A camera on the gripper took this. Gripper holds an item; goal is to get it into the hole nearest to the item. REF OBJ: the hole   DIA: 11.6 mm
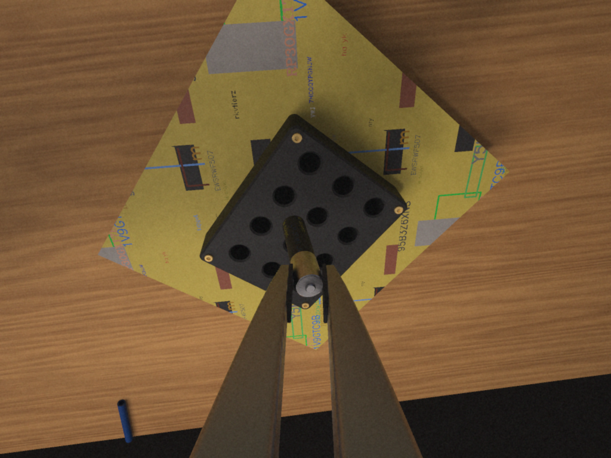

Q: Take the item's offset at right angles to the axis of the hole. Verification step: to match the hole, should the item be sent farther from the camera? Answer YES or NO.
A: YES

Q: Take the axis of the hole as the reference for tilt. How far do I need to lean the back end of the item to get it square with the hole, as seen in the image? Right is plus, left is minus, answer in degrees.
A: -5°

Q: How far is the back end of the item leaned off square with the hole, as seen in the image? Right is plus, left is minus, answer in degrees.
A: 5°

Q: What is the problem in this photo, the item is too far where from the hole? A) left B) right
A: B
